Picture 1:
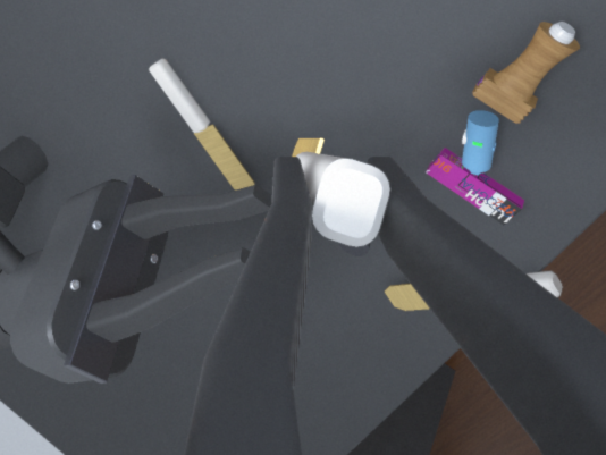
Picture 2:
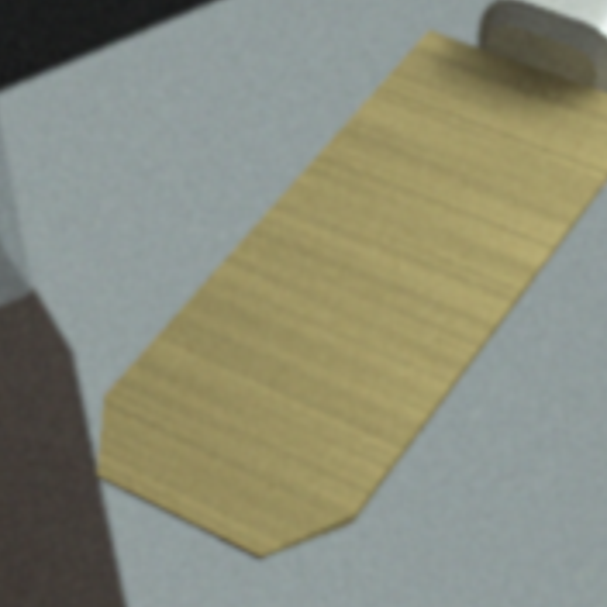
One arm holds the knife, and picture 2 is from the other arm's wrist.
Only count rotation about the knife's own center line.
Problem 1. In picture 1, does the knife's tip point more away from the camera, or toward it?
away

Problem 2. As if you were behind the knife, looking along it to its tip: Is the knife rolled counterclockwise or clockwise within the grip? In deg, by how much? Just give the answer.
clockwise, 18°

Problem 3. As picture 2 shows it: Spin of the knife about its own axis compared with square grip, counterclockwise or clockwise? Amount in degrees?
counterclockwise, 18°
